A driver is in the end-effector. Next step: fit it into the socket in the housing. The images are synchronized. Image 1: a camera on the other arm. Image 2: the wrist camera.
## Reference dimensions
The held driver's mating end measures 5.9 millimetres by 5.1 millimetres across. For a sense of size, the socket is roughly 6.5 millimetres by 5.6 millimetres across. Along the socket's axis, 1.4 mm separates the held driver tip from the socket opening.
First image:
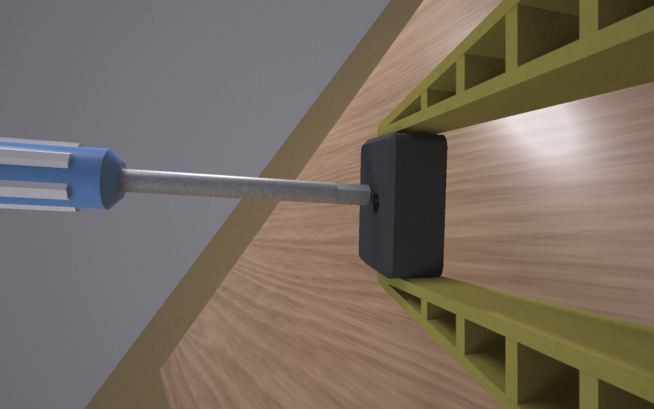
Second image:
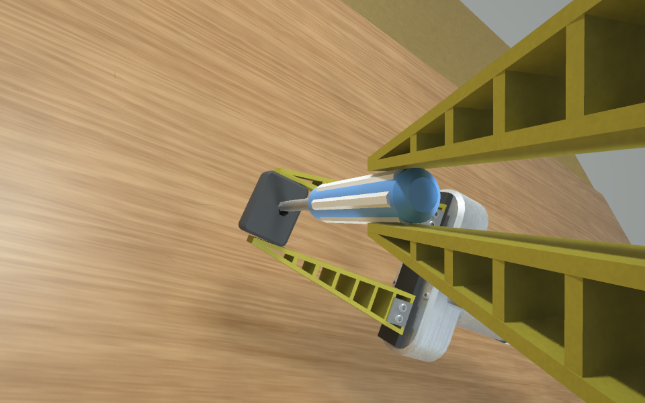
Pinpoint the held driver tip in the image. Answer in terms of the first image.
(369, 195)
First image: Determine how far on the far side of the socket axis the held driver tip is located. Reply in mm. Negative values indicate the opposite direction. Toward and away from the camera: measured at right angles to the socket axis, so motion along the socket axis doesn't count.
2.0
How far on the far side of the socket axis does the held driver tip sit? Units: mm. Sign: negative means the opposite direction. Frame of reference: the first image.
2.0
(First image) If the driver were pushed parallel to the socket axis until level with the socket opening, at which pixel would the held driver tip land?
(373, 195)
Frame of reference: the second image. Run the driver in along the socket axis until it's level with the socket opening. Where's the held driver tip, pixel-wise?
(281, 206)
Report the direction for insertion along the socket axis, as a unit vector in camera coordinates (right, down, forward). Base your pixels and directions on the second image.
[-0.34, -0.01, 0.94]
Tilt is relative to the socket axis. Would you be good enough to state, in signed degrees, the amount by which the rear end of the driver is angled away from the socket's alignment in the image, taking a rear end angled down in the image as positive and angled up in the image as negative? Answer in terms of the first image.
-2.7°
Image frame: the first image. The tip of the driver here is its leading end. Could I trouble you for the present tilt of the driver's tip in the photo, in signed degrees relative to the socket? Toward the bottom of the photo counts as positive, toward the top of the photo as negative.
+2.7°
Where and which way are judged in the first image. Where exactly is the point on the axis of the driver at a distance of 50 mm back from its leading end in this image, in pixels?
(186, 184)
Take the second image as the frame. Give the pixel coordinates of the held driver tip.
(282, 206)
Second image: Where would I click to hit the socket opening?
(283, 211)
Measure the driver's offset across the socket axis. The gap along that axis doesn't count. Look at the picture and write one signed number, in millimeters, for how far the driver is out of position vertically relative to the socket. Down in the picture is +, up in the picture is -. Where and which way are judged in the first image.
-2.2 mm
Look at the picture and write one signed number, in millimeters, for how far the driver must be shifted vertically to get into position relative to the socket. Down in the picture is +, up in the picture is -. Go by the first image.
+2.2 mm
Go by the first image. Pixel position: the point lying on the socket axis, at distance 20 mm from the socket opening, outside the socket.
(305, 202)
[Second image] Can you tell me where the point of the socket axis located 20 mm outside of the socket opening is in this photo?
(292, 212)
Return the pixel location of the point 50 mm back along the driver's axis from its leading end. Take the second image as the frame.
(310, 204)
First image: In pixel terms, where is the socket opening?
(375, 203)
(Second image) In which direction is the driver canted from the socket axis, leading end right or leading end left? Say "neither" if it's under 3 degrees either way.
neither
